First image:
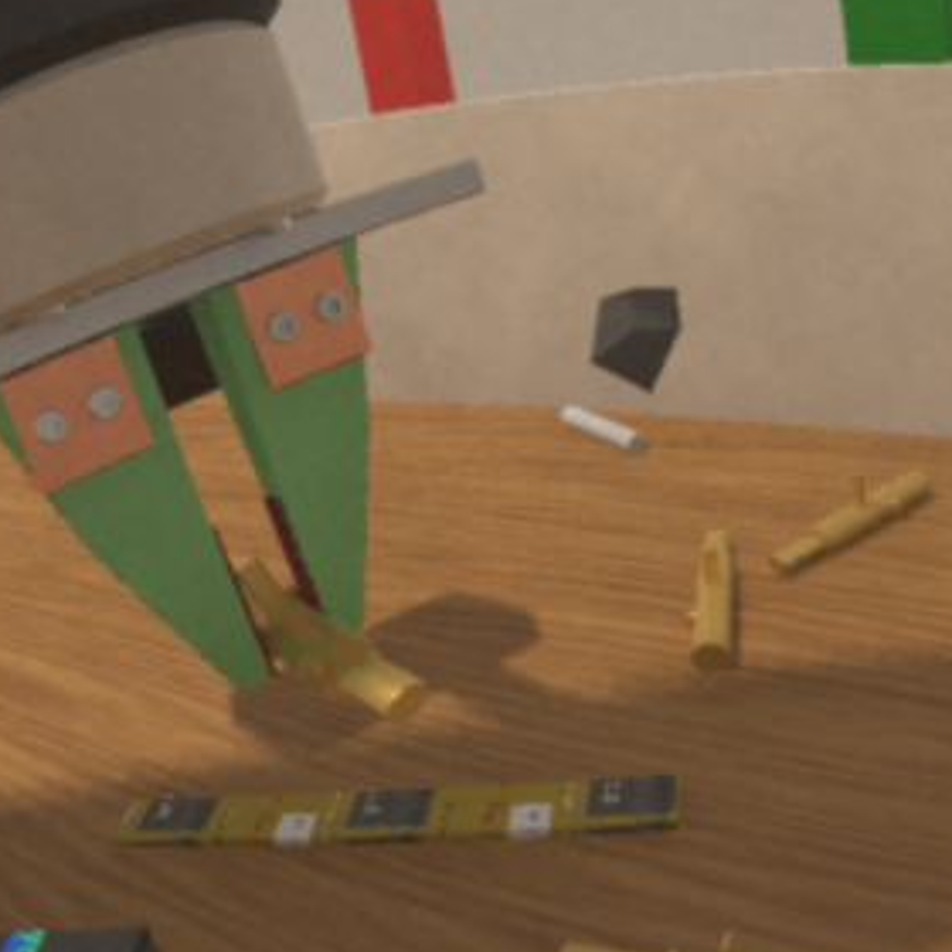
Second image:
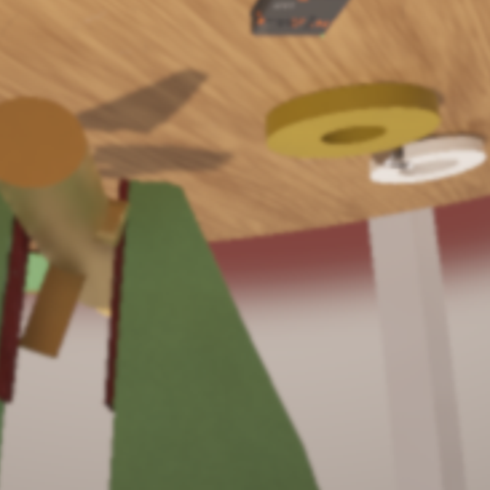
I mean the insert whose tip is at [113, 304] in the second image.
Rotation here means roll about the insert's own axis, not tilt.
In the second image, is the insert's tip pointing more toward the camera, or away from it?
away
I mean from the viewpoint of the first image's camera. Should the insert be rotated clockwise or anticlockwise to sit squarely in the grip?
clockwise
